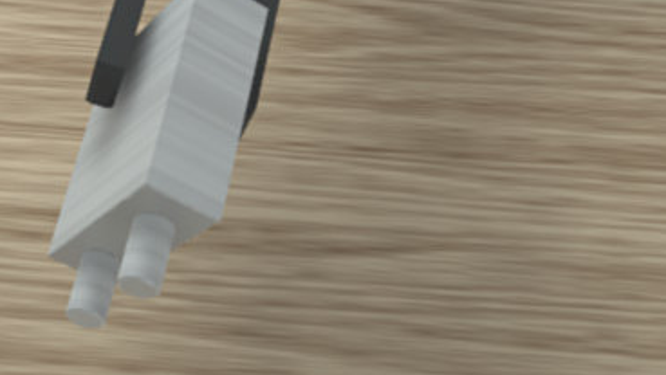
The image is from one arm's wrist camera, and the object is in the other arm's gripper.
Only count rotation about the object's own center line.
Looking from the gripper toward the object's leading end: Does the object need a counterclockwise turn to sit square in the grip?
No
